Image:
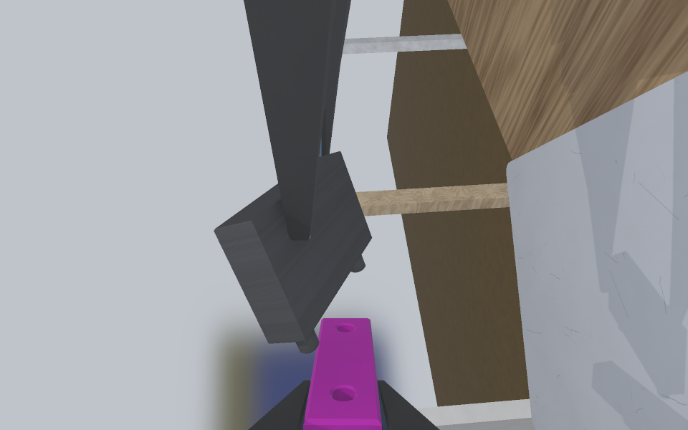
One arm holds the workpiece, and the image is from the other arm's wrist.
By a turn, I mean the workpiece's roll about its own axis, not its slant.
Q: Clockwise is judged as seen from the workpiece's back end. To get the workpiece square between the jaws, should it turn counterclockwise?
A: yes
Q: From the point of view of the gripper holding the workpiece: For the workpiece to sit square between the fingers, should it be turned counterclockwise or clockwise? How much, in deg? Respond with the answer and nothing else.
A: 24 degrees counterclockwise
